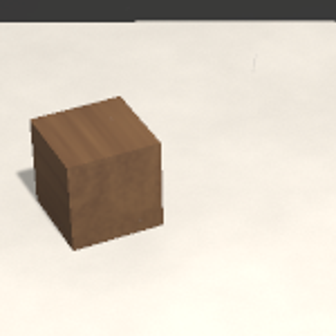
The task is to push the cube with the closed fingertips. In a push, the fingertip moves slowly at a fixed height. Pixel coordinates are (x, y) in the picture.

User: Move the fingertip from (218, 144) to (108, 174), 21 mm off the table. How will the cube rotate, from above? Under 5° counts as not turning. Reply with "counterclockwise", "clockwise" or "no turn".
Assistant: clockwise
